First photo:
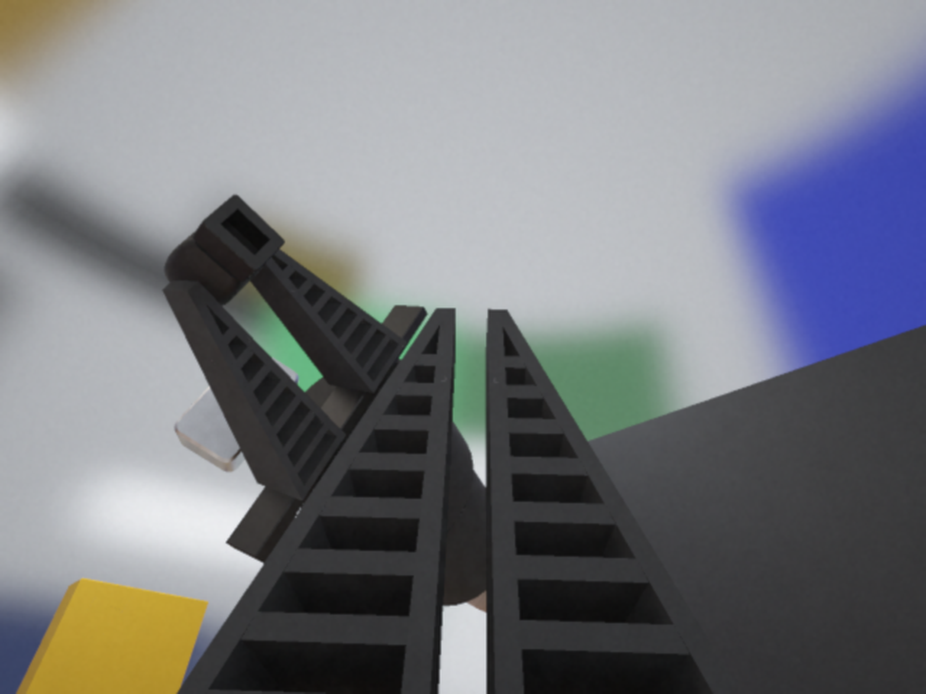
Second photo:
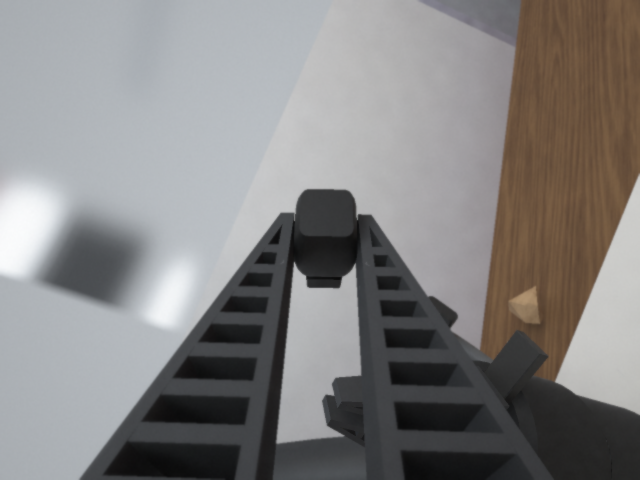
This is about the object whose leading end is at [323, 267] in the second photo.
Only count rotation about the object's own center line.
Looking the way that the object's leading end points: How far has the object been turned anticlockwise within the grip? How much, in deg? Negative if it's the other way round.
1
